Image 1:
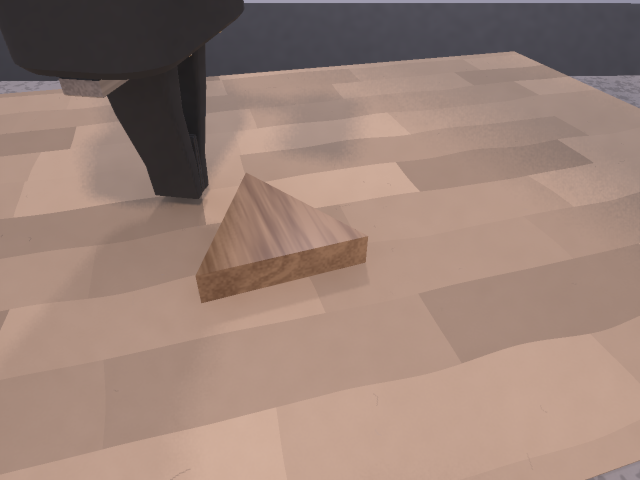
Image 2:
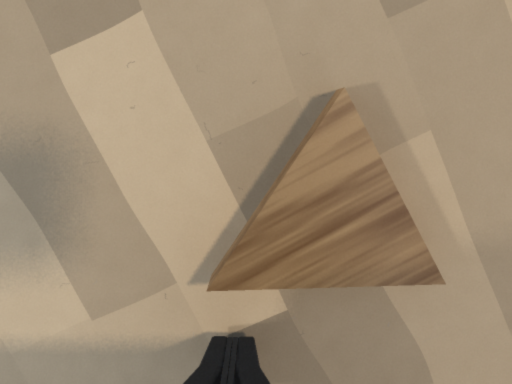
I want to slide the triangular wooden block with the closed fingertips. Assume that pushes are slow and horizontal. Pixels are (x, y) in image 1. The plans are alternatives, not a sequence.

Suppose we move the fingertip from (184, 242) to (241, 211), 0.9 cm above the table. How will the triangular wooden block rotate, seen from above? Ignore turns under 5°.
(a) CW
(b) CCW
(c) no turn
a

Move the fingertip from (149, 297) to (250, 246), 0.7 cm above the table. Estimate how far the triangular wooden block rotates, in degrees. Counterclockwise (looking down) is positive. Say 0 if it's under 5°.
21

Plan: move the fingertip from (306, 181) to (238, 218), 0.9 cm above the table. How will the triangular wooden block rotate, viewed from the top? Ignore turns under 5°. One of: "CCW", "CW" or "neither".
CCW

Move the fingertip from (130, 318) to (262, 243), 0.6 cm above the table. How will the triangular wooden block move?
It slides, and turns counterclockwise by about 30° (seen from above).

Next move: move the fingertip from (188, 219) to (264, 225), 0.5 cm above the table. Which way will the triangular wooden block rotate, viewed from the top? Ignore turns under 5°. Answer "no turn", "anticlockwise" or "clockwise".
clockwise

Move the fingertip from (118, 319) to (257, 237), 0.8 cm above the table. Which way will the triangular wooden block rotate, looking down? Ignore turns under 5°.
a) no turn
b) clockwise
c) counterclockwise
c
